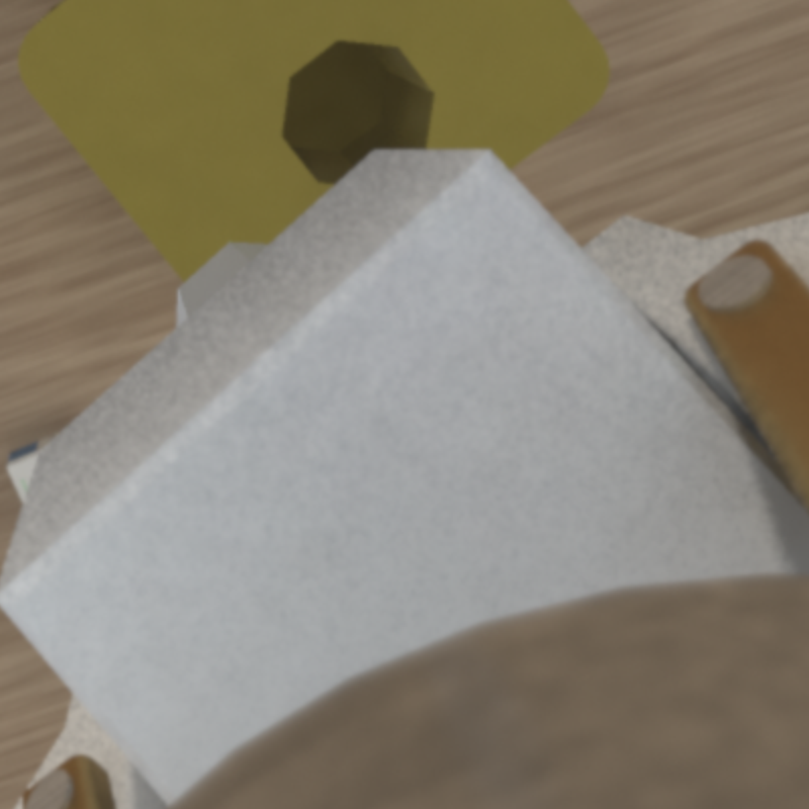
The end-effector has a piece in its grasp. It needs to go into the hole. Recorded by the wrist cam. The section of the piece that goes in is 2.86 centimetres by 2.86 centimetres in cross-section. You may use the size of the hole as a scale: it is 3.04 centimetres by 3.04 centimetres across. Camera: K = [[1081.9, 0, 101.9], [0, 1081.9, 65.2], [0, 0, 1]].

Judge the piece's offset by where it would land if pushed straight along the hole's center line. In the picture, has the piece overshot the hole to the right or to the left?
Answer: It has overshot to the left.
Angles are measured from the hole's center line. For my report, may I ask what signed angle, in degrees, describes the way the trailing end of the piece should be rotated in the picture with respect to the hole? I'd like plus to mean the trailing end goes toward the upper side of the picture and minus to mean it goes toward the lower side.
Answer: -11.0°
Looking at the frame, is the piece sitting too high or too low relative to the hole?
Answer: Too low
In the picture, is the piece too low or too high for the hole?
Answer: It's too low in the picture.
